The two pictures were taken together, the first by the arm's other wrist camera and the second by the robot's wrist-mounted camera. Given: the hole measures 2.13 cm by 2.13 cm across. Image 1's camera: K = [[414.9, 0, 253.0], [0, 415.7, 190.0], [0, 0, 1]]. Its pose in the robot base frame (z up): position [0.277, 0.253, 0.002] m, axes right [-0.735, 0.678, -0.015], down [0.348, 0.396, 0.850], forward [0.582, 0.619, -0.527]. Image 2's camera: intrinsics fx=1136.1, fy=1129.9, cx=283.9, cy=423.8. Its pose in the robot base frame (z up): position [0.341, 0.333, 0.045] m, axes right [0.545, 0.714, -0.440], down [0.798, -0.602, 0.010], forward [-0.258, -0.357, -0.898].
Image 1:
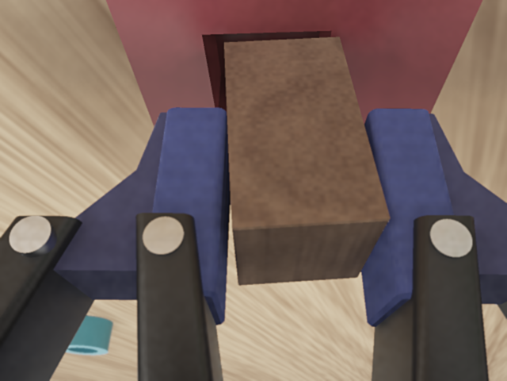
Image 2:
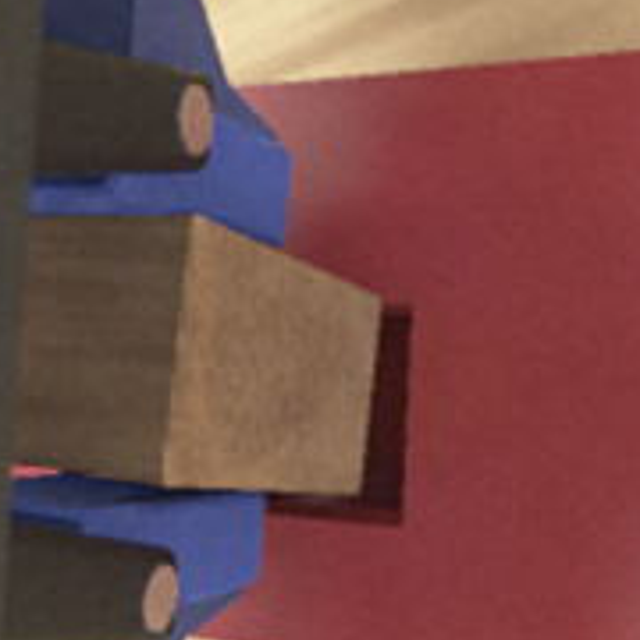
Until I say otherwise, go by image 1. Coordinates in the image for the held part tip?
(279, 82)

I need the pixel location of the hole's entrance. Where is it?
(267, 81)

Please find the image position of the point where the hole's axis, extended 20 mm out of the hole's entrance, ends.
(267, 170)

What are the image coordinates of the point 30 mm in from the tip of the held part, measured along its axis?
(300, 232)

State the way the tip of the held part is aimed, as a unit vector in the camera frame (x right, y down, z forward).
[-0.07, -0.84, 0.54]

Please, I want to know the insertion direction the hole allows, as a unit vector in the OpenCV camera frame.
[0.01, -0.85, 0.53]

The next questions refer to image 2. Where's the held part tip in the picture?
(283, 388)

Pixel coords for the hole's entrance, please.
(305, 411)

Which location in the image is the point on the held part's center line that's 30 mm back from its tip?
(100, 348)

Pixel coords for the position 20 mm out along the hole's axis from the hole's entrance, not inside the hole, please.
(203, 411)

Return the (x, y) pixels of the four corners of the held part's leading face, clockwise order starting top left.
(212, 291), (382, 298), (359, 494), (191, 472)

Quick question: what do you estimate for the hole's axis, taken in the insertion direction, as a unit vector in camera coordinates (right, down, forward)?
[0.44, -0.01, 0.90]

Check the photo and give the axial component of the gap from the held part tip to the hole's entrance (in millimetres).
2.1 mm

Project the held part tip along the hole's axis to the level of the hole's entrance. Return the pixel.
(292, 388)

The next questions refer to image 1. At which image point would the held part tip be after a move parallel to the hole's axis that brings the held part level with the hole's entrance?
(279, 74)

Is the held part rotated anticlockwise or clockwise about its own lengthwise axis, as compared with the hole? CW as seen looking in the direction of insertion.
clockwise

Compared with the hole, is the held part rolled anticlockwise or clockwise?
clockwise

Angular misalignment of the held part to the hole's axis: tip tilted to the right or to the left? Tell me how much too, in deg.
left, 5°

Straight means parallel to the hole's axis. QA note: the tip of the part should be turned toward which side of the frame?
Right

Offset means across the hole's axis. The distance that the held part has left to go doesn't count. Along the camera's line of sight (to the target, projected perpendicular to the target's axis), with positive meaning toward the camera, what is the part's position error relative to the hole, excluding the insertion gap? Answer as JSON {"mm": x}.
{"mm": 1.5}

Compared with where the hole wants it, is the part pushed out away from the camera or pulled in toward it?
Pulled in

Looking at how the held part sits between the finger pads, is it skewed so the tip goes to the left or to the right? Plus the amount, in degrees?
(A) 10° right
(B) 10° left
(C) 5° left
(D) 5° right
C

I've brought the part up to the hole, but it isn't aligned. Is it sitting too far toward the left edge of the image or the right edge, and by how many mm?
The right edge, 2.2 mm

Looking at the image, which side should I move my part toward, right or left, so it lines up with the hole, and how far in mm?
Left, 2.2 mm

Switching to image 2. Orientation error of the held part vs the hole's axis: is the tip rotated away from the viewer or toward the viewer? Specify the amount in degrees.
toward, 1°
